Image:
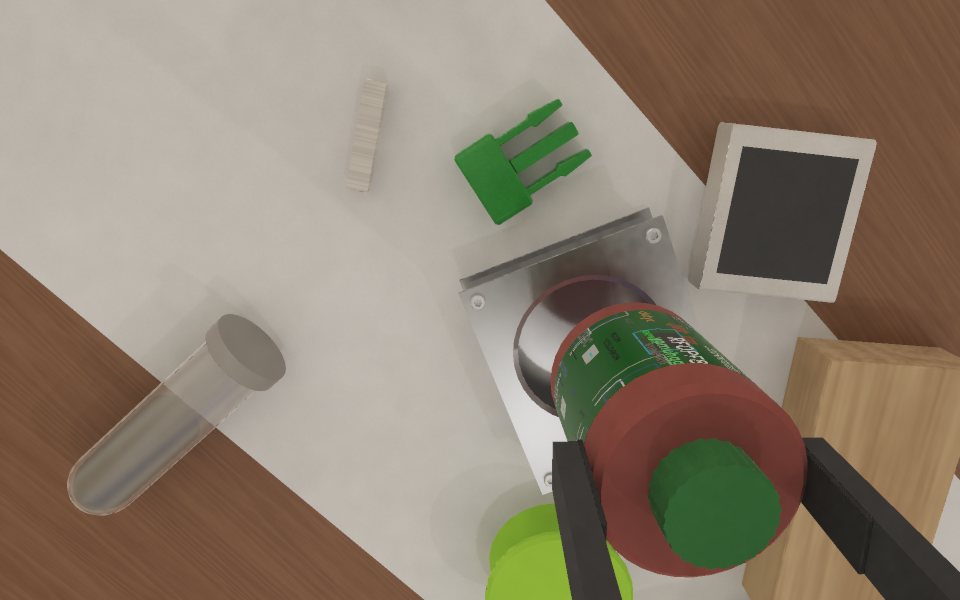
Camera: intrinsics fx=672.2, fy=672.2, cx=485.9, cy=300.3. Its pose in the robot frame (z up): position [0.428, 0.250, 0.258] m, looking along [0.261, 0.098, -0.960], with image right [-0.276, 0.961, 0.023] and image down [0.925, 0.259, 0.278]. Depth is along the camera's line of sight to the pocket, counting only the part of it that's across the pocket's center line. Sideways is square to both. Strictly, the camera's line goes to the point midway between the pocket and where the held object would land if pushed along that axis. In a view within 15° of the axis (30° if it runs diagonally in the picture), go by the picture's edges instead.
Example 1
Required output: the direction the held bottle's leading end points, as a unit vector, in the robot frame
[0.01, -0.03, -1.00]
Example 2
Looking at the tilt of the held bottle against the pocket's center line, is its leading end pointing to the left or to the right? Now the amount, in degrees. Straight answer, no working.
2° left
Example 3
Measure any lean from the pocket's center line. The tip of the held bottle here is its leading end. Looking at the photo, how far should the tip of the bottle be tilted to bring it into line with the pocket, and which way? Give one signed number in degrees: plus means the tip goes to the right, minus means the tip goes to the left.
2°
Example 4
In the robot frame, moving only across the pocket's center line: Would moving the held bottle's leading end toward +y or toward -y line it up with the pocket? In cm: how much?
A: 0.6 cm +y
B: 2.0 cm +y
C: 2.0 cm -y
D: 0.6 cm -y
D
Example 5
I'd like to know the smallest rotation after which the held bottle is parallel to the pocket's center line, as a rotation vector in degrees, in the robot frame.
[2, 1, 0]
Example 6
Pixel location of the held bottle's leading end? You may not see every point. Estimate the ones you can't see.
(627, 375)
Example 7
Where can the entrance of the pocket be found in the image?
(591, 351)
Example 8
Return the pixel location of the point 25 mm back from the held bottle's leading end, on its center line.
(648, 407)
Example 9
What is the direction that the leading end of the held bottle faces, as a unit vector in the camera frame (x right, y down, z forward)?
[-0.05, -0.27, 0.96]
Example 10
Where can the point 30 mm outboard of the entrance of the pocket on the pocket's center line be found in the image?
(606, 382)
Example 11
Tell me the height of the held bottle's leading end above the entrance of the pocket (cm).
2.9
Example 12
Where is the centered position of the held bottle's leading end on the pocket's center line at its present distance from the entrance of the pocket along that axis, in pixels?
(606, 381)
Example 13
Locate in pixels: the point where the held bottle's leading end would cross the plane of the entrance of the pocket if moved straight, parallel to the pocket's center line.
(610, 346)
